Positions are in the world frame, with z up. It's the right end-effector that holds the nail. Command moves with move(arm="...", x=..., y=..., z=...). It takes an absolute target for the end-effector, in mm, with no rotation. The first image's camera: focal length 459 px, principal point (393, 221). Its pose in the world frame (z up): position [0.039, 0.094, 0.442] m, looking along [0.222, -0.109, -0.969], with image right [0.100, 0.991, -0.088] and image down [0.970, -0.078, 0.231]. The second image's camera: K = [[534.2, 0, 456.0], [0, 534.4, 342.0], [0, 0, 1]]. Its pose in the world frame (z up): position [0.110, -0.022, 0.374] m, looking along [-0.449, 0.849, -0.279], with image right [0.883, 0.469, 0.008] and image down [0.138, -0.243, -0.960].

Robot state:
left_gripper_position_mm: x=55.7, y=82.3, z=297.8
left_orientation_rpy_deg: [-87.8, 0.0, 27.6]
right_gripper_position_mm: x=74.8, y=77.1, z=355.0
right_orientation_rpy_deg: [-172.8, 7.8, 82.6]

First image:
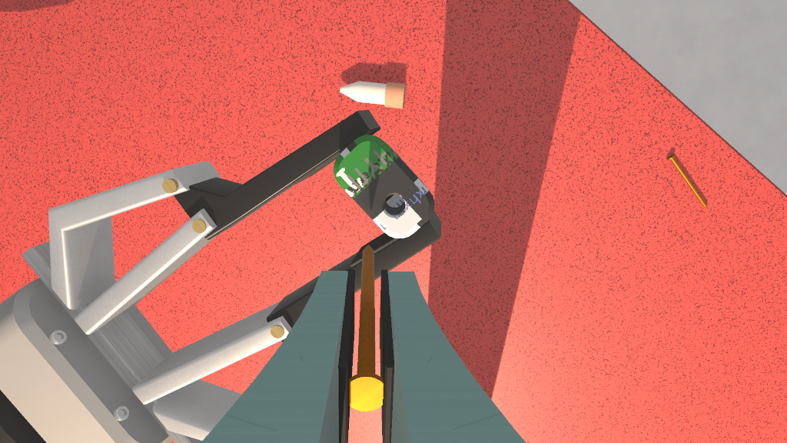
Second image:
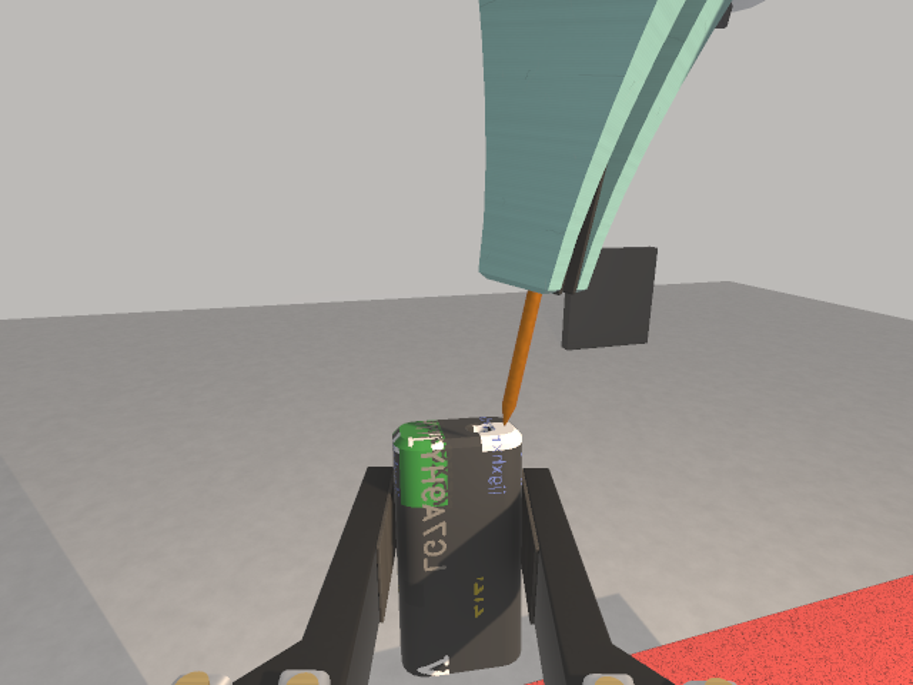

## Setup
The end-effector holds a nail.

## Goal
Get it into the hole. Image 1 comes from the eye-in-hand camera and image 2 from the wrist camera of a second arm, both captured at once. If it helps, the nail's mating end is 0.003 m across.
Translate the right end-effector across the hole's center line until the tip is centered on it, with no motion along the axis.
move(arm="right", x=65.3, y=84.9, z=353.6)
